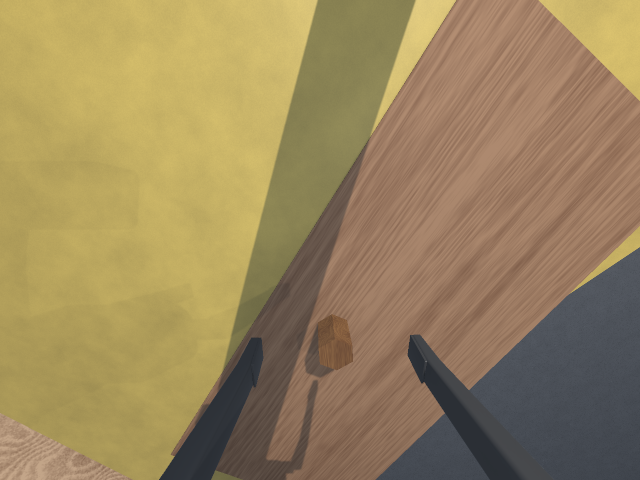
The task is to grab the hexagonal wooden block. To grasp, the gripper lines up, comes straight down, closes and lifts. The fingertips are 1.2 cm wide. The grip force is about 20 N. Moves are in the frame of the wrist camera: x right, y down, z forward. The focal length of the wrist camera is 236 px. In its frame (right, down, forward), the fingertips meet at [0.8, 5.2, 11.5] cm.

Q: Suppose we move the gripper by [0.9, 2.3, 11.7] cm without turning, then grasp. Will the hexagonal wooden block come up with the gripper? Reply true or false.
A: false

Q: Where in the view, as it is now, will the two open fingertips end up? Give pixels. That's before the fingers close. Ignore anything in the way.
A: [301, 316] and [373, 315]

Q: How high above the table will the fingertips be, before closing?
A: 1.7 cm

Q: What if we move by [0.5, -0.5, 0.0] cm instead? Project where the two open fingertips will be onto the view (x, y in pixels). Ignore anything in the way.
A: [273, 338] and [419, 335]

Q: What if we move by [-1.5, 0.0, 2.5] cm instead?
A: [246, 328] and [367, 326]

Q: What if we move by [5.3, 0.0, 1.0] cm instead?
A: [368, 339] and [502, 337]

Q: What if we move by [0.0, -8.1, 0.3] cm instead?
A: [263, 181] and [406, 181]
